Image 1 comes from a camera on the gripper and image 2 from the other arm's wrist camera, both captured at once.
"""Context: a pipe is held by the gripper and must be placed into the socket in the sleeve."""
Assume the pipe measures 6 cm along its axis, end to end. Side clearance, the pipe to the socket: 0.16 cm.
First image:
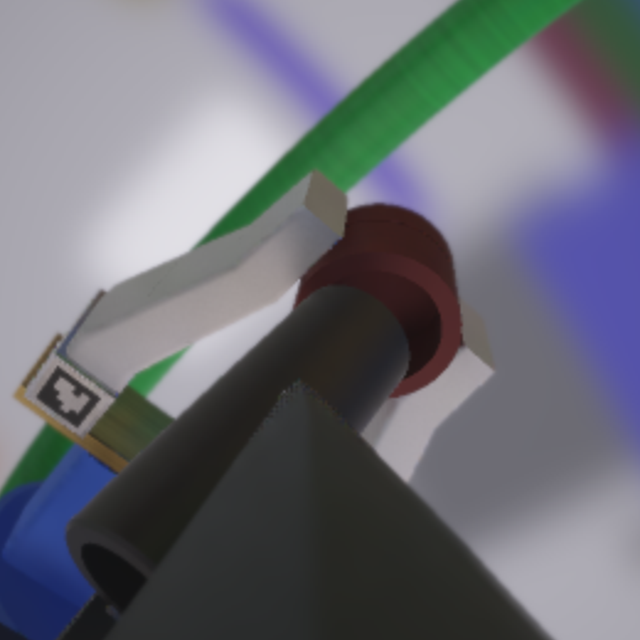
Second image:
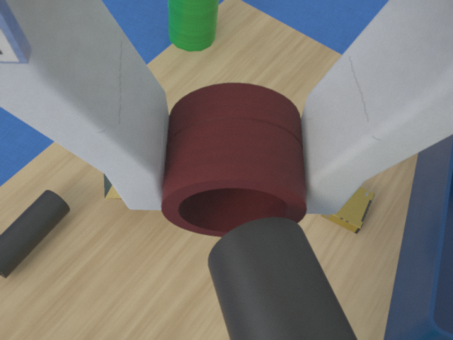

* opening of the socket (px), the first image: (375, 330)
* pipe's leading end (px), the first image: (352, 341)
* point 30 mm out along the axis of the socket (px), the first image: (369, 432)
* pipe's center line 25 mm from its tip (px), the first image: (276, 424)
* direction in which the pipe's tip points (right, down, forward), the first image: [0.42, -0.50, 0.75]
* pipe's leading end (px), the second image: (256, 251)
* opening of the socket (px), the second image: (233, 212)
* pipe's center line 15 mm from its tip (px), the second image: (280, 311)
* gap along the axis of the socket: 9.3 mm
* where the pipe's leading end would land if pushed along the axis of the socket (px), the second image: (256, 212)
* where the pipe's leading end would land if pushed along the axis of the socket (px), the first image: (355, 314)
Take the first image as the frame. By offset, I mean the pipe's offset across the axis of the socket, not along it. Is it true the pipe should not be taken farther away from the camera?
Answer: No
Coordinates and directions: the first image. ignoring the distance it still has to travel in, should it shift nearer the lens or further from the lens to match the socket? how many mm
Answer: further from the lens, 3.0 mm
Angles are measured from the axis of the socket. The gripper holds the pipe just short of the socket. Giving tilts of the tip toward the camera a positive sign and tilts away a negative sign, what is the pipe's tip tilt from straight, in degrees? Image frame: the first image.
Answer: +4°
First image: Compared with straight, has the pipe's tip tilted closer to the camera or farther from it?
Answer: Closer to the camera.
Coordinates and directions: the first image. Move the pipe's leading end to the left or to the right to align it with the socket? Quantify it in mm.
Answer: 4.2 mm right
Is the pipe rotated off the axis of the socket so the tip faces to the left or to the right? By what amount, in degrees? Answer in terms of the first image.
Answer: 24° right
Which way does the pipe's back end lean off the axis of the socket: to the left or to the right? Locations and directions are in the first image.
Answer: left
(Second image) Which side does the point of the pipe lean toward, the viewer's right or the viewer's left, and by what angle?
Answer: The viewer's left, 17°
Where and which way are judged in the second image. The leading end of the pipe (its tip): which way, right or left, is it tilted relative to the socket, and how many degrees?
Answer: Left, 17°
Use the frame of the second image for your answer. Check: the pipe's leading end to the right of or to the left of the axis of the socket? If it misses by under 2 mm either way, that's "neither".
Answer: right
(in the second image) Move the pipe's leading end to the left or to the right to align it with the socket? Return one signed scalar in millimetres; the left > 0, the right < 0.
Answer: +5.1
